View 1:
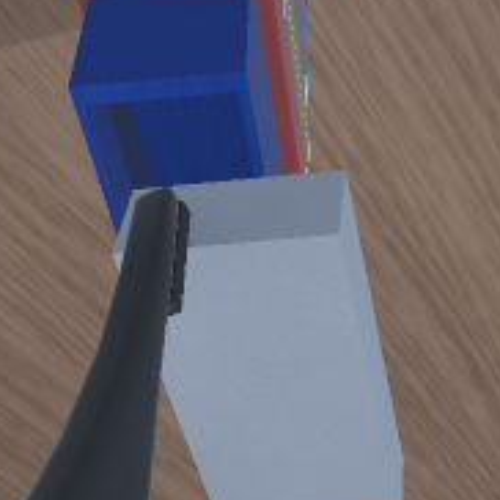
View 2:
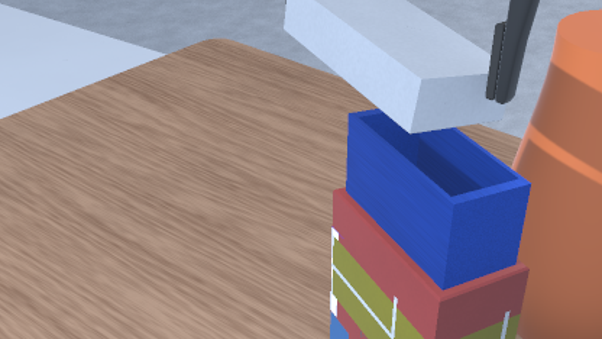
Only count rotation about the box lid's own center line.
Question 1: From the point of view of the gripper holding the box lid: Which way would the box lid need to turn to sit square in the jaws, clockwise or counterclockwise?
Counterclockwise
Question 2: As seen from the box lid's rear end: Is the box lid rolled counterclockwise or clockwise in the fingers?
Clockwise
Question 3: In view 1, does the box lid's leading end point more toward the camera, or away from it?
Away
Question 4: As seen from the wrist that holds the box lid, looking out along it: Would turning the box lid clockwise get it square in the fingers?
No
